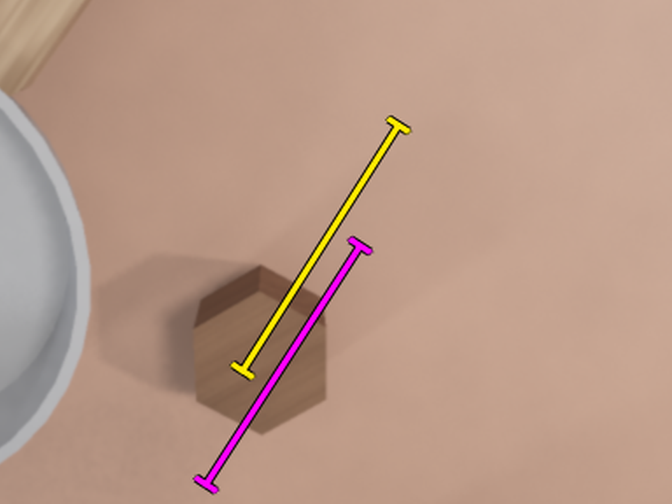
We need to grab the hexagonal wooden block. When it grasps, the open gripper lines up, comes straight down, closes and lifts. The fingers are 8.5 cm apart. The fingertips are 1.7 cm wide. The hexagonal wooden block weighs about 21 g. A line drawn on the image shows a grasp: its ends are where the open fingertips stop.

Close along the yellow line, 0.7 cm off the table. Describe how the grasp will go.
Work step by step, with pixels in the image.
Open fingertips: (242, 370) and (398, 125)
Way in: a finger hits the hexagonal wooden block at (265, 412).
Answer: A finger hits the hexagonal wooden block on the way in.
